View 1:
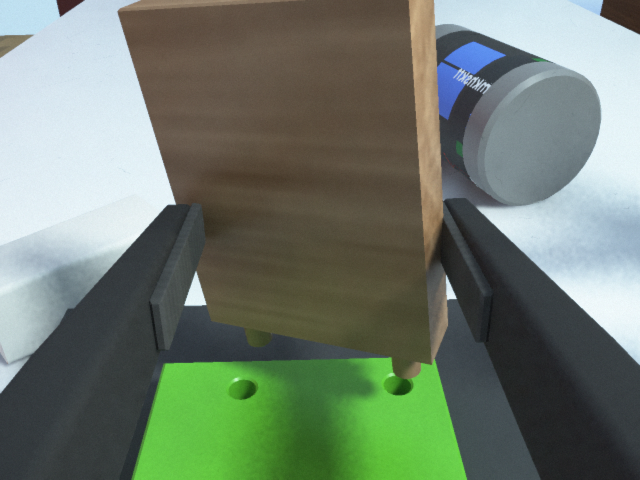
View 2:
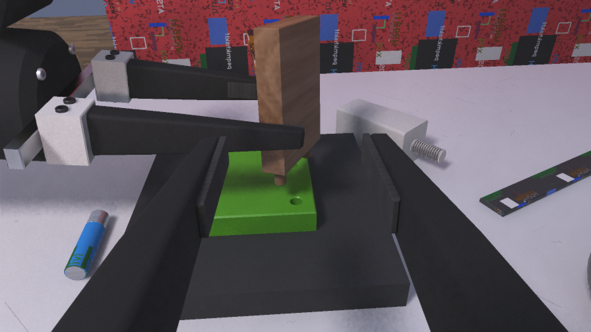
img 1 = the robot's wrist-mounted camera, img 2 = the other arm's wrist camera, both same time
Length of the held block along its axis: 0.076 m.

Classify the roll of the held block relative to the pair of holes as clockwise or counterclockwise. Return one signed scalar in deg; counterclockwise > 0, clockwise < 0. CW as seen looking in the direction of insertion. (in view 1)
-26
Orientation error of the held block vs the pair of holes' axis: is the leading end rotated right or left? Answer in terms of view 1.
Right
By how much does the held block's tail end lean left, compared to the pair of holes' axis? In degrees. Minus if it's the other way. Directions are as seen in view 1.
7
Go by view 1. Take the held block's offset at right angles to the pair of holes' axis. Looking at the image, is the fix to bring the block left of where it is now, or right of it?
The fix is to bring it left.
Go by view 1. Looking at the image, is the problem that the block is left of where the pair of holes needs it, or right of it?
It's right of it.
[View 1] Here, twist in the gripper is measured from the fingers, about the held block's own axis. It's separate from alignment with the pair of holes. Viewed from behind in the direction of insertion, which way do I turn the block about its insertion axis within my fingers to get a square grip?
Anticlockwise
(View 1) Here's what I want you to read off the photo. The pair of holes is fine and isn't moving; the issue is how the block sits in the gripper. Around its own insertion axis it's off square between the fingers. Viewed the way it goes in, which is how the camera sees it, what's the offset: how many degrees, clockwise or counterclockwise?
26 degrees clockwise
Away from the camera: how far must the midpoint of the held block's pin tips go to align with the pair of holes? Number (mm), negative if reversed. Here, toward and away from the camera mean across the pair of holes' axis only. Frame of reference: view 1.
0.0
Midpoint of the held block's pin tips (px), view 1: (329,354)
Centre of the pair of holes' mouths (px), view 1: (319,385)
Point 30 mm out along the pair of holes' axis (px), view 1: (318,277)
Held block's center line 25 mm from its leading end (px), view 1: (312,261)
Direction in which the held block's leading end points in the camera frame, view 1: [0.14, 0.84, 0.52]
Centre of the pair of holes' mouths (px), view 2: (294,181)
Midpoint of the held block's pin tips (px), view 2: (294,169)
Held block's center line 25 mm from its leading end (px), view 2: (292,125)
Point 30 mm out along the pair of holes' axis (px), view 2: (293,133)
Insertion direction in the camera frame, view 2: [0.01, 0.85, 0.53]
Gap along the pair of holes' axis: 9.3 mm
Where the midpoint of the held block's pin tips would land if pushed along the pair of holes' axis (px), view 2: (294,183)
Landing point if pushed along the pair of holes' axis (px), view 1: (329,385)
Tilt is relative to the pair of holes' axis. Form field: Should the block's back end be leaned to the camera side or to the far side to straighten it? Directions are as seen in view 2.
The back end should be leaned 7° to the camera side.
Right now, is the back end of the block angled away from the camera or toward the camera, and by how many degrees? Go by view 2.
Away from the camera, 7 degrees
